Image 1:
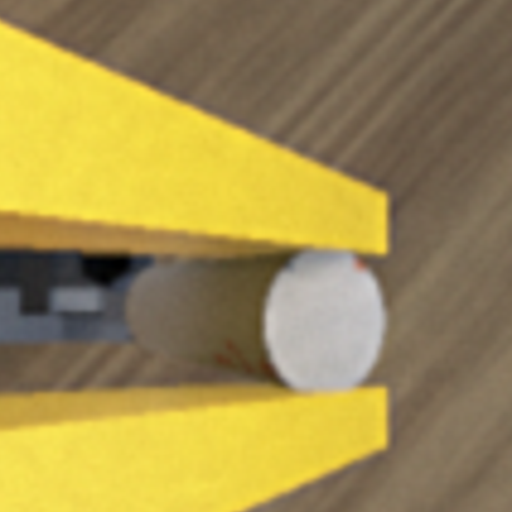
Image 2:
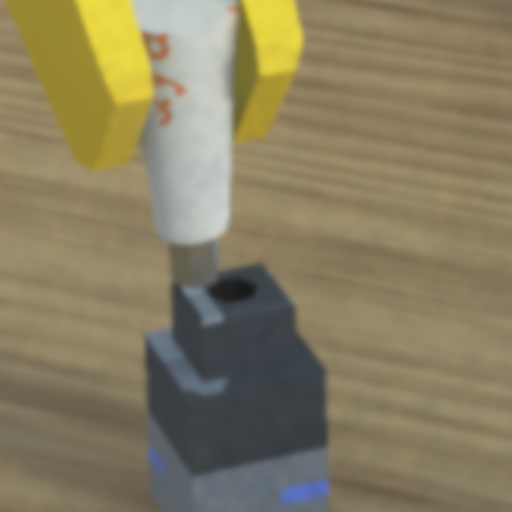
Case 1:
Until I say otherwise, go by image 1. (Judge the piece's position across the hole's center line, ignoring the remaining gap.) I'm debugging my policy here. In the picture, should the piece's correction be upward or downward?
Upward

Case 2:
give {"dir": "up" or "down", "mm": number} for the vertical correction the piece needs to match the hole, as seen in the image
{"dir": "up", "mm": 4}

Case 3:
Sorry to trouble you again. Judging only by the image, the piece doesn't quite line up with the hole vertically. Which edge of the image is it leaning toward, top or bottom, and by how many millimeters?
Bottom, 4 mm

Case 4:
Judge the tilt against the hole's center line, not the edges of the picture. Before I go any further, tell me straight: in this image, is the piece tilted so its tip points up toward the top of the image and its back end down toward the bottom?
Yes

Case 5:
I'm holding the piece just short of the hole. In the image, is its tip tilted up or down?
Up

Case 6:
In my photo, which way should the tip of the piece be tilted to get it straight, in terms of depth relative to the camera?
Away from the camera

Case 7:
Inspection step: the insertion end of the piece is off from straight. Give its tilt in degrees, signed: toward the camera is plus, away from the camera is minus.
3°
